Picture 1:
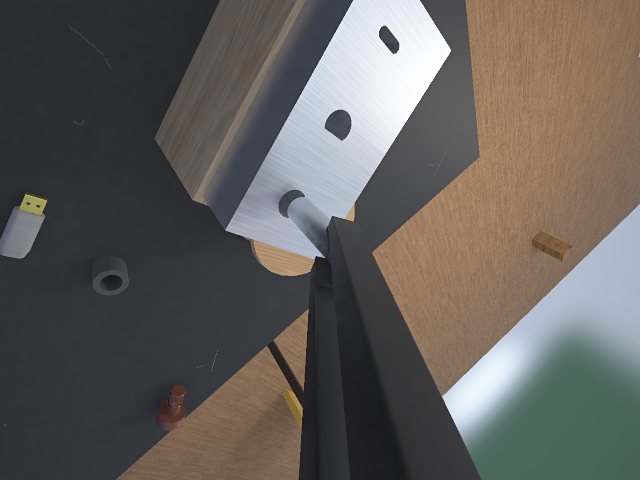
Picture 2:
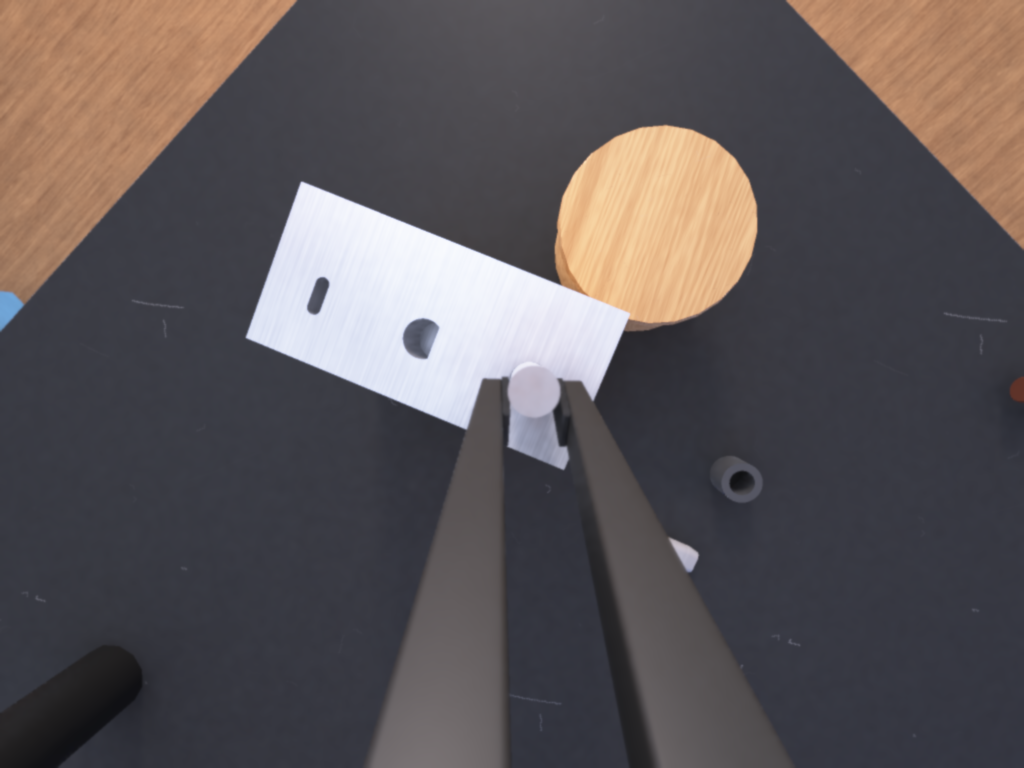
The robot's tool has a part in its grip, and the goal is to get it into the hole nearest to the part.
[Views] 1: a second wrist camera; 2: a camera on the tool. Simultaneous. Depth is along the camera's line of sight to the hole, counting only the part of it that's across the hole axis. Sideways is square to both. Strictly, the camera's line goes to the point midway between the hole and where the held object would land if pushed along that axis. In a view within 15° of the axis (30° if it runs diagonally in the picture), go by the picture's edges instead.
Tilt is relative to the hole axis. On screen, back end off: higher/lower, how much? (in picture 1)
Lower, 3°
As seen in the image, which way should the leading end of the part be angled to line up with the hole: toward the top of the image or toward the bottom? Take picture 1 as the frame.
bottom
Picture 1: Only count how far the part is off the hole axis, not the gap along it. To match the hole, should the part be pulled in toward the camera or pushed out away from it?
Pulled in
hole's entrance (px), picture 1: (292, 204)
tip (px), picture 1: (299, 209)
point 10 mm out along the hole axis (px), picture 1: (302, 213)
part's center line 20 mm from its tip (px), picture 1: (321, 231)
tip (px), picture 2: (529, 380)
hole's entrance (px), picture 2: (529, 382)
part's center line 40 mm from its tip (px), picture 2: (533, 389)
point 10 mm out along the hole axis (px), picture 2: (528, 384)
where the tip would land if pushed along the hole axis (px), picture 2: (529, 379)
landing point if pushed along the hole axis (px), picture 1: (294, 204)
